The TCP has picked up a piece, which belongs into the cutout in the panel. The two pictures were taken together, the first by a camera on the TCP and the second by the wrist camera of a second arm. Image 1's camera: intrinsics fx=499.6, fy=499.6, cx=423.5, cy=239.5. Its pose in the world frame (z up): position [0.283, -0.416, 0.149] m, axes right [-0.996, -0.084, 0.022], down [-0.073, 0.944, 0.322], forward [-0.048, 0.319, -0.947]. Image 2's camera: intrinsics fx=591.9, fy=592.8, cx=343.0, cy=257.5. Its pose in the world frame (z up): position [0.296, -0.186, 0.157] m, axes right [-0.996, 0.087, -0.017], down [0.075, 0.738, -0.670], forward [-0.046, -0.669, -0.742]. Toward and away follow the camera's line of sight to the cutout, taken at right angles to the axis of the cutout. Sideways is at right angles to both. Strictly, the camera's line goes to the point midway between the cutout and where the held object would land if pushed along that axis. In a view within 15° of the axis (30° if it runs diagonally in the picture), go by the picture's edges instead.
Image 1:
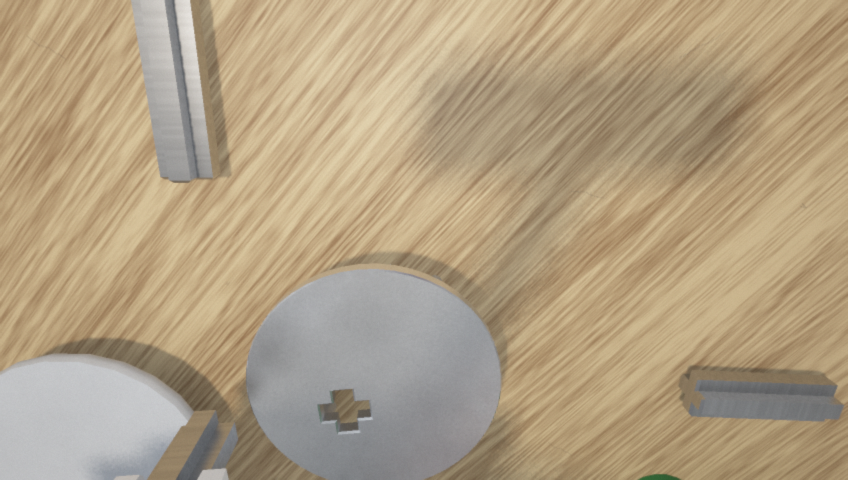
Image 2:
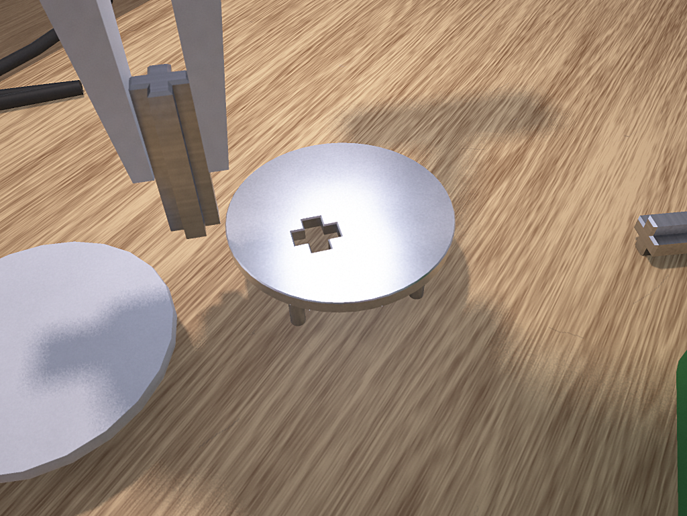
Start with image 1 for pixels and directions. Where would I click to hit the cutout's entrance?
x=345, y=411
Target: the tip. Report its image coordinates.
x=211, y=430
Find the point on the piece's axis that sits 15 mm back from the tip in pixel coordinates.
x=189, y=470
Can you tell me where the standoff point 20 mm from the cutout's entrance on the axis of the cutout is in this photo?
x=335, y=461
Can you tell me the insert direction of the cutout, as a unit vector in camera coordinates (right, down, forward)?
[-0.02, -0.32, 0.95]
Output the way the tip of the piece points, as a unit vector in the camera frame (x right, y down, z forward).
[-0.04, -0.30, 0.95]
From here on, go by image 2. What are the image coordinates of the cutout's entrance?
x=316, y=233
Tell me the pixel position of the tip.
x=195, y=223
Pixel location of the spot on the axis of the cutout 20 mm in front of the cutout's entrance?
x=312, y=185
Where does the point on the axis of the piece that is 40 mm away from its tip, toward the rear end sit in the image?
x=166, y=107
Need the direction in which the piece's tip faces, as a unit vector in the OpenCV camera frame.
[0.01, 0.69, 0.72]
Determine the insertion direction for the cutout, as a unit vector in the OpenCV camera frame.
[0.02, 0.67, 0.74]
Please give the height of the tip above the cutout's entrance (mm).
9.6 mm
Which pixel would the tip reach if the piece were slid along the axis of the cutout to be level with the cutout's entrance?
x=201, y=245
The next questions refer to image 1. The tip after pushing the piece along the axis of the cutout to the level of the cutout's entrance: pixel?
x=223, y=408
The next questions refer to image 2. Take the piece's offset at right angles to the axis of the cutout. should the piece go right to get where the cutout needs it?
yes
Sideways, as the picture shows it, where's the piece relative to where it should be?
Too far left
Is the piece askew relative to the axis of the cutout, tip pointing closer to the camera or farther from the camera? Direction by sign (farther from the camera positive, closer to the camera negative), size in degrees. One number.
-1
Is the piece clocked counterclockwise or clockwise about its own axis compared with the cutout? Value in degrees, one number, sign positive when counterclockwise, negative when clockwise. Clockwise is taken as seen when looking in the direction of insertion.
-2
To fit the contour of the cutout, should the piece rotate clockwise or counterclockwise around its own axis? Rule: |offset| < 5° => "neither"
neither
